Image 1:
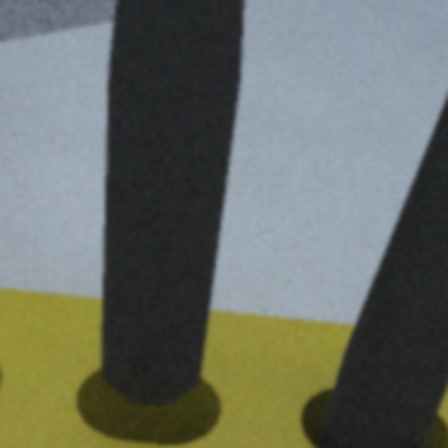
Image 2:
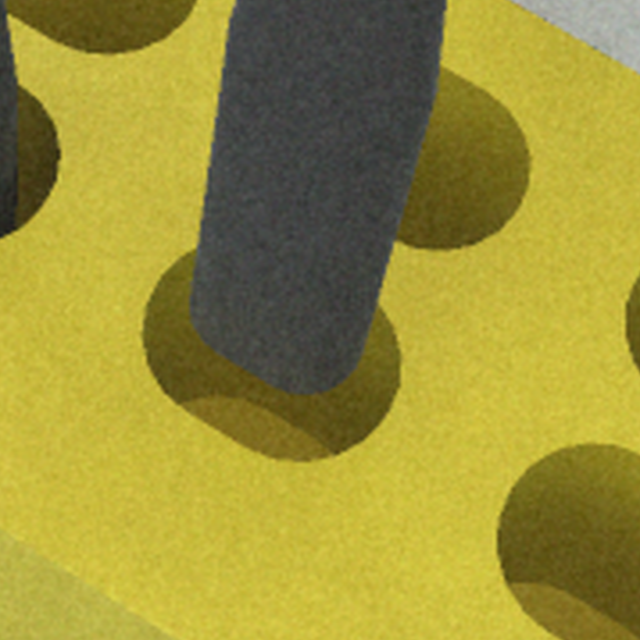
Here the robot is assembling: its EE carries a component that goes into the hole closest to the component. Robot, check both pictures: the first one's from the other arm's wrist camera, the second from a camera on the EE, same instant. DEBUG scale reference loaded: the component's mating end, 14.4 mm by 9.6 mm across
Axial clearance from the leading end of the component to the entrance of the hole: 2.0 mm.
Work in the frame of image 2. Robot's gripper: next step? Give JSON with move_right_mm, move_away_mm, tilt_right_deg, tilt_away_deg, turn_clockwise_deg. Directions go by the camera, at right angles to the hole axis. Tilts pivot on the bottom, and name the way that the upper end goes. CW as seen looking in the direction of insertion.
{"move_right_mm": 0.0, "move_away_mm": 0.3, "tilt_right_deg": 0, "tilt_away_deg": 0, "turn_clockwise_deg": 0}
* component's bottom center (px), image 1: (149, 390)
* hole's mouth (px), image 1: (148, 402)
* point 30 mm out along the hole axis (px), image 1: (162, 228)
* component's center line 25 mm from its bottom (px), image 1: (160, 247)
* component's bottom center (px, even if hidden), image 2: (273, 340)
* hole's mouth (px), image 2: (272, 346)
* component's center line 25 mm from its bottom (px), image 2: (301, 204)
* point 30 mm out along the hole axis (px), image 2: (307, 181)
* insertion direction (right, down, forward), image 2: [-0.17, 0.56, 0.81]
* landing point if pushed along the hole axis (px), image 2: (271, 350)
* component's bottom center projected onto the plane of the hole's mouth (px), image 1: (148, 400)
